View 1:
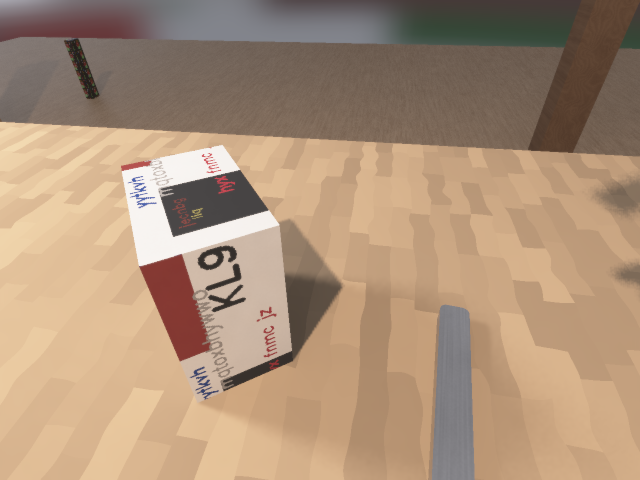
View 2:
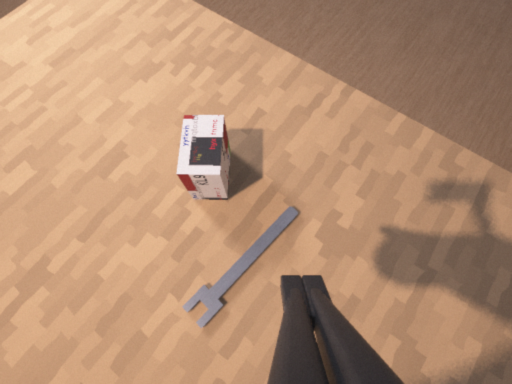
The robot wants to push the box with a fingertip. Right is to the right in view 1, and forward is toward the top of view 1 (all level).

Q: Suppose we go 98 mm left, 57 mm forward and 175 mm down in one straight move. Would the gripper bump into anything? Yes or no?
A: No
